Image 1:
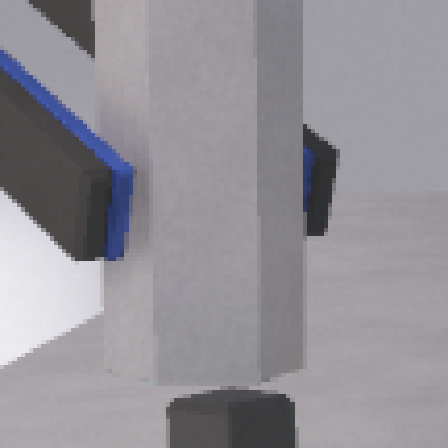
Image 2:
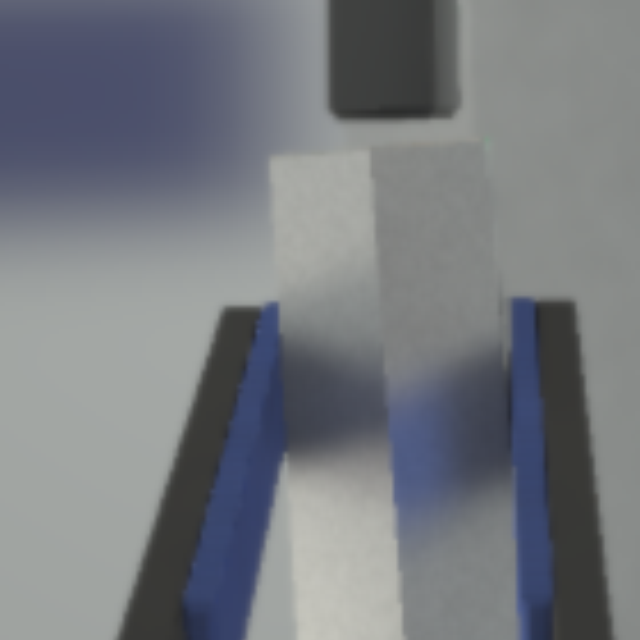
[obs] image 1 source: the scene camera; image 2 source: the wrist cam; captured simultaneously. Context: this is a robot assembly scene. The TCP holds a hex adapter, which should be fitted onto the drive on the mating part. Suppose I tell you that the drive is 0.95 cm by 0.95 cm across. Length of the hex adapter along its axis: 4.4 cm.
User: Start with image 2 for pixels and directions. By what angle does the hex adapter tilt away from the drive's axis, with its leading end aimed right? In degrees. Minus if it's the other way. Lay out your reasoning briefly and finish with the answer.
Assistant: Leading end at (383, 146)
30 mm back along its center line: (411, 529)
If it were straight, that would be at (391, 529)
The difference has a component of 20.1 px right
At about 12.56 px/mm, that's 20.1 / 12.56 = 1.6 mm
Its tail end leans asin(1.6 / 30) = 3° that way, so its leading end points left
Answer: -3
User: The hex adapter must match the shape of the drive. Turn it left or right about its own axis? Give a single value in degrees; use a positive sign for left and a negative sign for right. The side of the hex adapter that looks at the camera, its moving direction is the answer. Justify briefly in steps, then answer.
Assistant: Across its leading end, its midline runs from (280, 155) to (487, 137)
Matched to the drive, that would run from (284, 155) to (484, 137)
So it's rolled about 10° right
Answer: 10
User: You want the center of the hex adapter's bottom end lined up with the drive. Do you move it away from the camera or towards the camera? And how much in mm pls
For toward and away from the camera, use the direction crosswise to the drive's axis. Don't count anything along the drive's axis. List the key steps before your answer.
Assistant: Image 2: leading end at (383, 146), drive at (396, 120)
Image 1: leading end at (205, 372), drive at (229, 395)
Let g be the gap along the axis, d the offset away from image 2's camera, and s the offset to the right in image 2
s ≈ -1.1 mm
In image 2 it looks 2.1 mm out along the axis: 1.0 g + 0.01 d = 2.1
In image 1 it looks -2.3 mm across the axis (right is positive): 0.43 d + 0.9 s = -2.3
Solving: g = 2.1 mm, d = -3.0 mm
Answer: away, 3.0 mm
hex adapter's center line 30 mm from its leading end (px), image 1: (200, 71)
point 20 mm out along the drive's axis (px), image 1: (218, 196)
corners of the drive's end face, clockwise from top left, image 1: (173, 398), (232, 385), (285, 393), (227, 406)
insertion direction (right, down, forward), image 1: [0.02, 0.97, 0.24]
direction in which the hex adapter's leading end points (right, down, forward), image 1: [-0.02, 0.98, 0.20]
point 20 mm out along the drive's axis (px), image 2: (401, 365)
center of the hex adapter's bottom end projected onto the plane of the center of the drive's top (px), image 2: (383, 120)
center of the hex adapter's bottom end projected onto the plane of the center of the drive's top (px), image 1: (207, 392)
